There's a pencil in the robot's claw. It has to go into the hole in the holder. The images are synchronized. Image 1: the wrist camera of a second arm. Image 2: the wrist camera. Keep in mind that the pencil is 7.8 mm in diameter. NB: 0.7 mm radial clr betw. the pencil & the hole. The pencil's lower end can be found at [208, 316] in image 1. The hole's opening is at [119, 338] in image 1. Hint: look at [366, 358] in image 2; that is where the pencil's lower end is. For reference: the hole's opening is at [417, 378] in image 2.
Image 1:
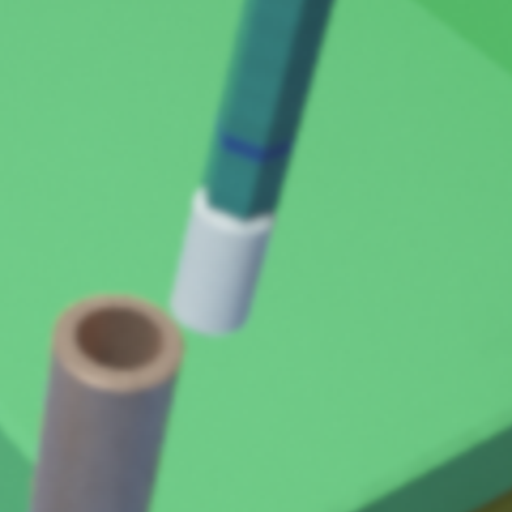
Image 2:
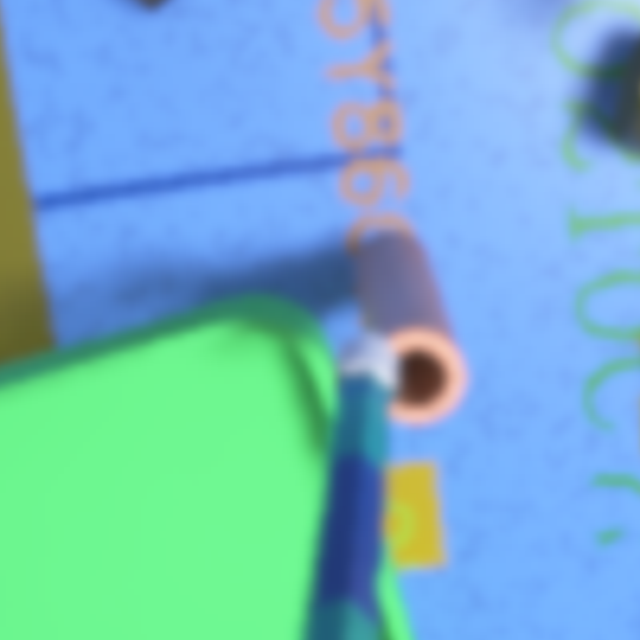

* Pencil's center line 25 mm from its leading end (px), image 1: [263, 99]
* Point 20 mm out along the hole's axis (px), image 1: [145, 184]
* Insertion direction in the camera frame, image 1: [-0.05, 0.61, 0.79]
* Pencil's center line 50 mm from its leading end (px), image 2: [350, 505]
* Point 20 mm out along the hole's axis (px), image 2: [426, 421]
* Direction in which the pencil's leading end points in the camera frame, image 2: [0.02, -0.49, 0.87]
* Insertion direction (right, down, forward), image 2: [-0.04, -0.45, 0.89]
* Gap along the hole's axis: 0.52 cm
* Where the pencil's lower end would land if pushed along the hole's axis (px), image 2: [365, 348]
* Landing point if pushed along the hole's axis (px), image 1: [200, 353]
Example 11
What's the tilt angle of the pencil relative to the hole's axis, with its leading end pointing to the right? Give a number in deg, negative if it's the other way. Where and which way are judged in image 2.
4
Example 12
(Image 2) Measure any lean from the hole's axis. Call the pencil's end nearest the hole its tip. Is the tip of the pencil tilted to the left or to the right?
The tip is tilted to the right.
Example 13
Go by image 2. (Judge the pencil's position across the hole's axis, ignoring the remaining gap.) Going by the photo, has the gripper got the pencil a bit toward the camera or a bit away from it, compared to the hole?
A bit toward the camera, 5.3 mm.
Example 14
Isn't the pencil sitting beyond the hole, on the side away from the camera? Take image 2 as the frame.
No
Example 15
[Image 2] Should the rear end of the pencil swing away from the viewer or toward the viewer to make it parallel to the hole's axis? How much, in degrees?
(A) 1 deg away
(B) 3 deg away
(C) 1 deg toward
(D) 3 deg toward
D
